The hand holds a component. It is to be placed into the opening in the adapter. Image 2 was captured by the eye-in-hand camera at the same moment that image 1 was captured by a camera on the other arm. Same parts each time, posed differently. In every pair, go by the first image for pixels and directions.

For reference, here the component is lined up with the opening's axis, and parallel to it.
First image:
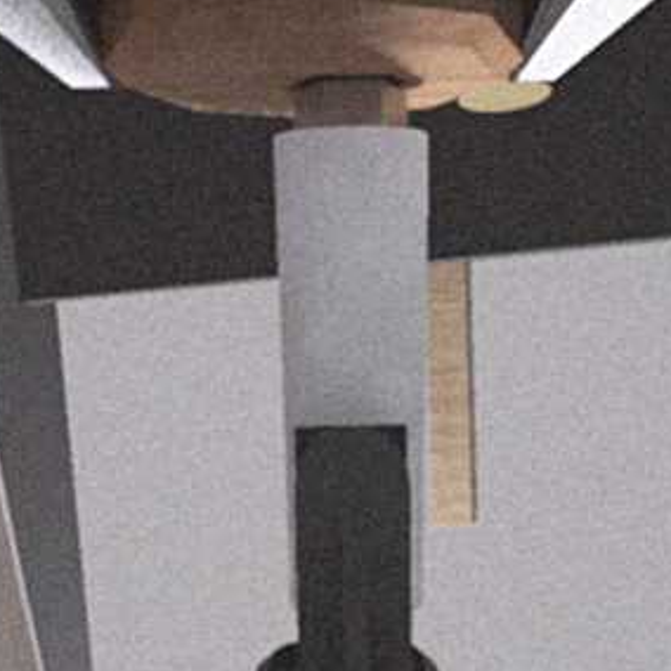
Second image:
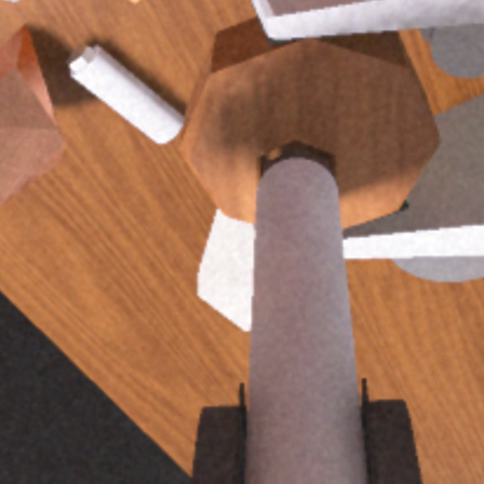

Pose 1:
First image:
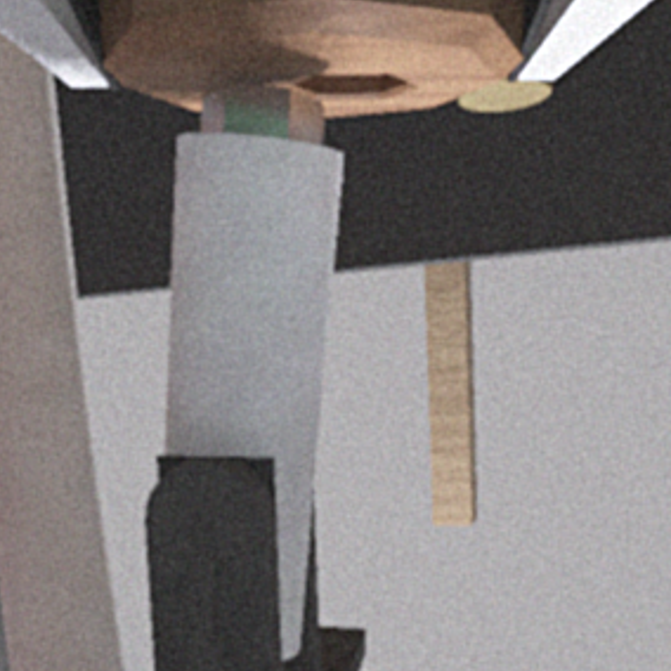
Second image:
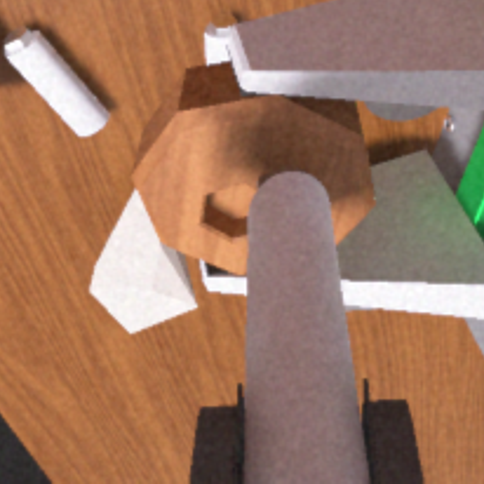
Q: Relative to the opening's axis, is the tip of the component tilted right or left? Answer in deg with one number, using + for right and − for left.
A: 6

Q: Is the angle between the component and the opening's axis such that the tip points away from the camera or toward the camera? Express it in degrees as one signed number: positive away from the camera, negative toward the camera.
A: 1

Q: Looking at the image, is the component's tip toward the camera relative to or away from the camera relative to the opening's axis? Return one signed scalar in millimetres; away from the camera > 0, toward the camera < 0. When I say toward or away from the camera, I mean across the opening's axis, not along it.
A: -8.5

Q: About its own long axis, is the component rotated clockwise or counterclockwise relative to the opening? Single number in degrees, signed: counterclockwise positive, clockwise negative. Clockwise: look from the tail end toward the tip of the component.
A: 2
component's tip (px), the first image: [264, 97]

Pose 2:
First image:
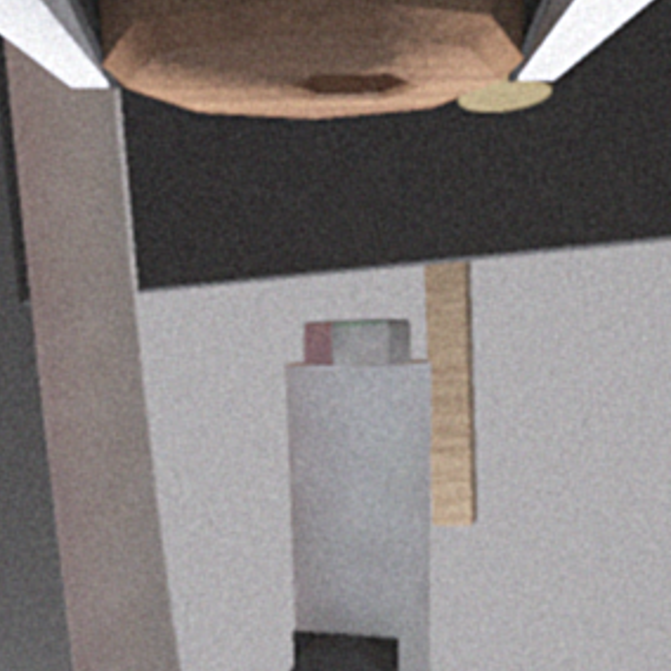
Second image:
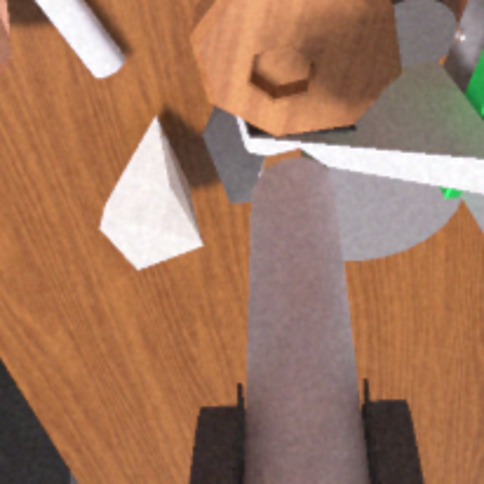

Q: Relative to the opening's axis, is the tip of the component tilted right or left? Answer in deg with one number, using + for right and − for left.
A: 0

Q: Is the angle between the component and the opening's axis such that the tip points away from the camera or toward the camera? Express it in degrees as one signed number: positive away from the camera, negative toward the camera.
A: 1

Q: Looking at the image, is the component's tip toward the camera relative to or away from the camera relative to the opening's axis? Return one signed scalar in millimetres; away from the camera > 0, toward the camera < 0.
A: -1.9

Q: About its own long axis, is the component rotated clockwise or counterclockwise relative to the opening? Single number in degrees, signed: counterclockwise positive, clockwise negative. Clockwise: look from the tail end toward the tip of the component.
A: -1
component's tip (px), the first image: [357, 320]

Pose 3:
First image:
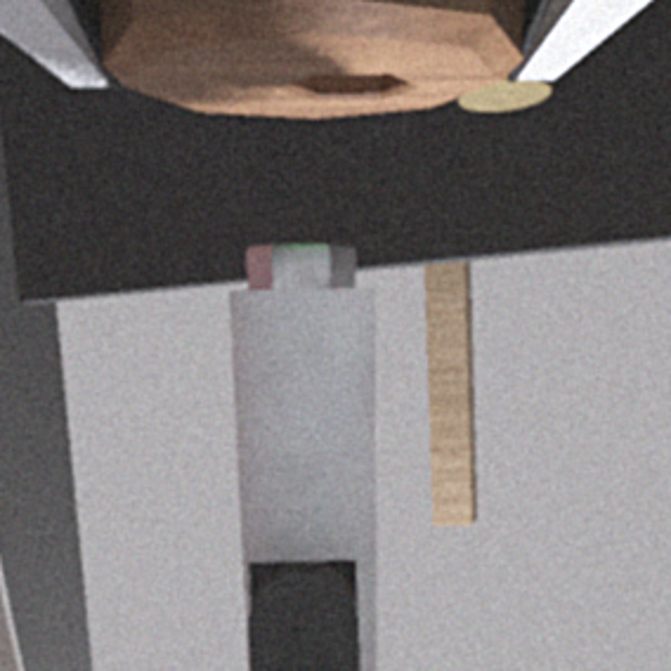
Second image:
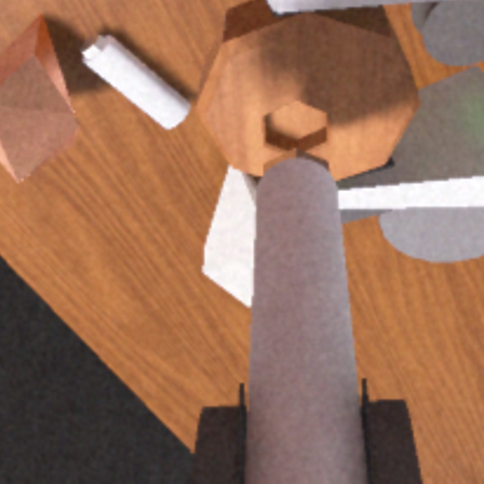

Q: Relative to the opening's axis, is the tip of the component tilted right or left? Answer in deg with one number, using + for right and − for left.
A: 0

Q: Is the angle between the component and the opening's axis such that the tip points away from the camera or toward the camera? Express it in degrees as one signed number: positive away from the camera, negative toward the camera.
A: 0

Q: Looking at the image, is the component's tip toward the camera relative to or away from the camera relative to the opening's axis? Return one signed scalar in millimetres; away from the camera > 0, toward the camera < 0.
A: 0.2

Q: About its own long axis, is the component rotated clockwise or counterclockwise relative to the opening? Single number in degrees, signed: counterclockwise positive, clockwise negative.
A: 0
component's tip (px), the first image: [301, 246]

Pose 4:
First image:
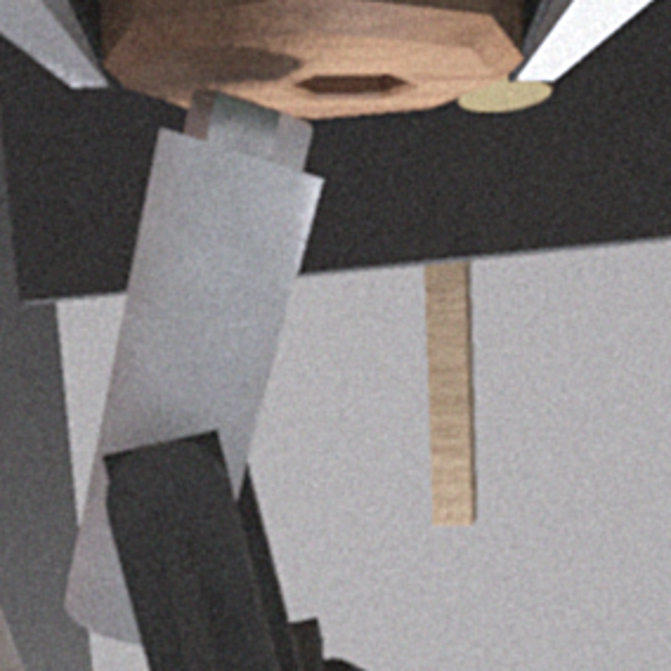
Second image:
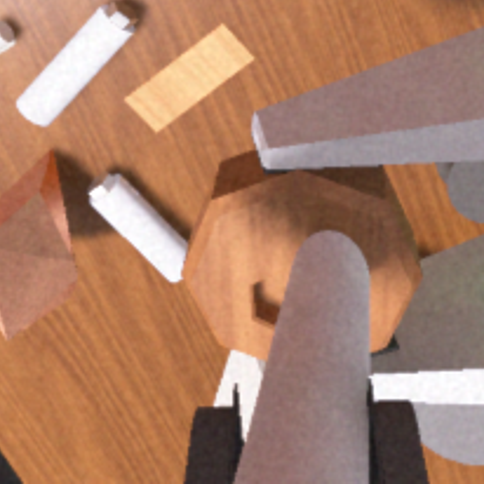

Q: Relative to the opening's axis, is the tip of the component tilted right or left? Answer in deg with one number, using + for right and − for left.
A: 17

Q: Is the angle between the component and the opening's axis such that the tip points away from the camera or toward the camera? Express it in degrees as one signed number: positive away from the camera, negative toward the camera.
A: -5

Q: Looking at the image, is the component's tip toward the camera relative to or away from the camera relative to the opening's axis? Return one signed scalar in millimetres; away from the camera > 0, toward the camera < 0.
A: -9.4

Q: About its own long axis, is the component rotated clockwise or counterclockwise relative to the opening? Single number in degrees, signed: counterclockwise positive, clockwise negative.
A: 0
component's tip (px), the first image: [254, 105]
